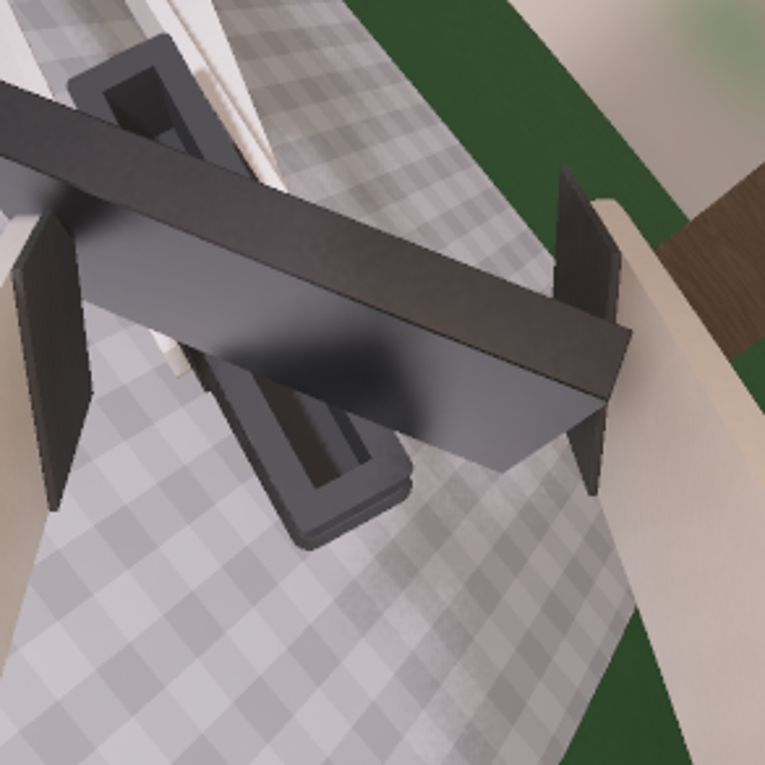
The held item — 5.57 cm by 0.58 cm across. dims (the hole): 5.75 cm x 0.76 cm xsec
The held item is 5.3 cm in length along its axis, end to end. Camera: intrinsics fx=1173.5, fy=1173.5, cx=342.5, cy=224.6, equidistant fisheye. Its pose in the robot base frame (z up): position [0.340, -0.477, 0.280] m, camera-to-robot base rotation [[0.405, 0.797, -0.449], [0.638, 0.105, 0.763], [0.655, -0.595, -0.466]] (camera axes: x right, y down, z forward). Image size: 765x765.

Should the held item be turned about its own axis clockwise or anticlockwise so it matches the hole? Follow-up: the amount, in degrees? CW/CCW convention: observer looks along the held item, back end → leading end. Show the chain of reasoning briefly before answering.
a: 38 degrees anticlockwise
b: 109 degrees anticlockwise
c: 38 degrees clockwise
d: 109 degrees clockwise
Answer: Across its leading end, its midline runs from [80, 273] to [511, 451]
Matched to the hole, that would run from [184, 167] to [408, 570]
So it's rolled about 38° anticlockwise
=> c
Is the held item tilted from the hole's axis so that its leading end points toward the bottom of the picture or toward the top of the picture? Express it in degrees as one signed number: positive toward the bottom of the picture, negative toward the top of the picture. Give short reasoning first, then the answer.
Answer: Leading end at [290, 362]
50 mm back along its center line: [272, 237]
If it were straight, that would be at [272, 237]
The difference has a component of 0.1 px toward the bottom of the picture
At about 12.53 px/mm, that's 0.1 / 12.53 = 0.0 mm
Its back end leans asin(0.0 / 50) = 0° that way
=> 0
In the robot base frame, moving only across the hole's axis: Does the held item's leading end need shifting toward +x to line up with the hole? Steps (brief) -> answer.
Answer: Move to the right ≈ -7.7 mm, along [0.40, 0.65, 0.65]
Move toward the bottom of the picture ≈ -12.0 mm, along [0.90, -0.13, -0.43]
x: -7.7 × 0.4 + -12.0 × 0.9 = -13.9 mm
=> no
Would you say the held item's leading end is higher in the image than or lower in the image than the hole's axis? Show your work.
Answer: Leading end at [290, 362], hole at [228, 266]
Gap along the axis ≈ 1.4 mm
Pushed straight in, it lands at [291, 364]
Its miss has a component of 97.7 px toward the bottom of the picture
Scale that way ≈ 8.11 px/mm
Offset = 97.7 / 8.11 = 12.0 mm
=> lower
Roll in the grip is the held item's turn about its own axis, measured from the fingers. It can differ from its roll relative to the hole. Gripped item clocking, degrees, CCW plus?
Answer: -24°
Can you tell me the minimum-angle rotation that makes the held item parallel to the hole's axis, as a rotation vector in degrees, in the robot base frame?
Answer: [0, 0, 0]
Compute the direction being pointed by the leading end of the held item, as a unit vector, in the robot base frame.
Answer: [-0.19, 0.75, -0.63]
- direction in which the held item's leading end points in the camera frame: [-0.01, 0.30, 0.95]
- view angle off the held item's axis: 11 degrees
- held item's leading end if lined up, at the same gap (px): [227, 263]
